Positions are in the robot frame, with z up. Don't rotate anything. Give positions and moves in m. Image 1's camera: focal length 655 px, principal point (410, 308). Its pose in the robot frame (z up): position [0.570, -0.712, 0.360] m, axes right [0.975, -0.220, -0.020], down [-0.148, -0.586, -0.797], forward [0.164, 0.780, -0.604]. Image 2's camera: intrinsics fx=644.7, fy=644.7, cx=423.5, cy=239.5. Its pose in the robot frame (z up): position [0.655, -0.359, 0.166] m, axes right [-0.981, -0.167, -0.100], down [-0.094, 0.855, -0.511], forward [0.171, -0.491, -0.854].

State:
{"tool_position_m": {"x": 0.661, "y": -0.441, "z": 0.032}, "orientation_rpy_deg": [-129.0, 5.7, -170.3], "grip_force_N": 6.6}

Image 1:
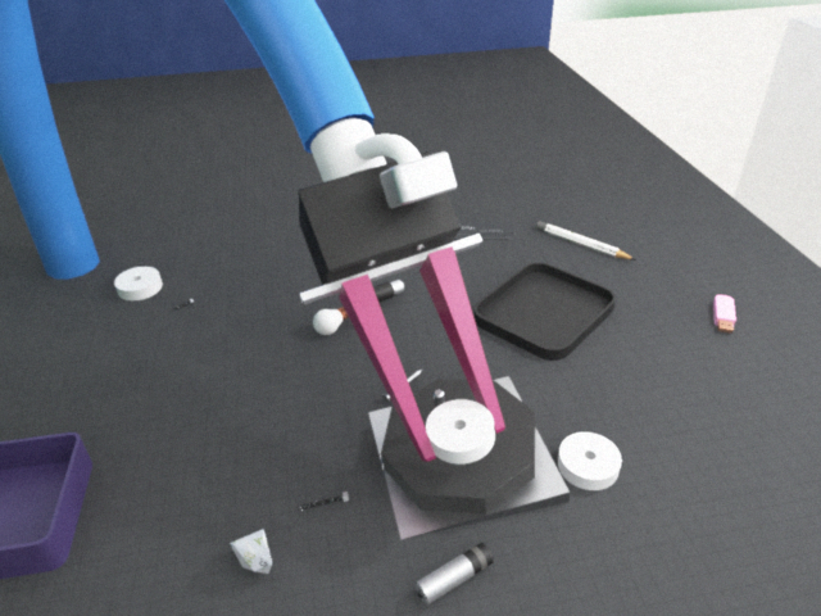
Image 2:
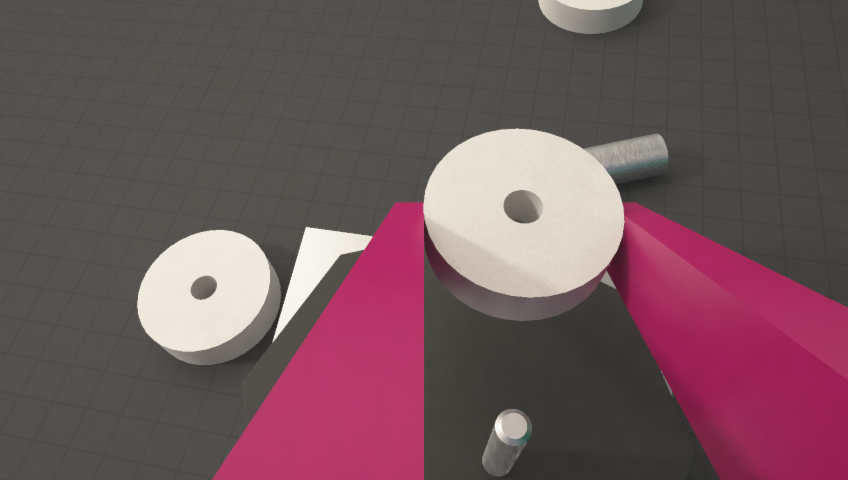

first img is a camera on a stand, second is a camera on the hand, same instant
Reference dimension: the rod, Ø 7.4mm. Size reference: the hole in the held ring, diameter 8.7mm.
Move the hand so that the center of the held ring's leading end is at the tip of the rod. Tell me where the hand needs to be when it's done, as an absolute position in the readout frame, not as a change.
{"x": 0.657, "y": -0.397, "z": 0.032}
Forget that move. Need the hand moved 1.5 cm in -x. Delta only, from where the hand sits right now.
{"x": -0.015, "y": 0.000, "z": 0.000}
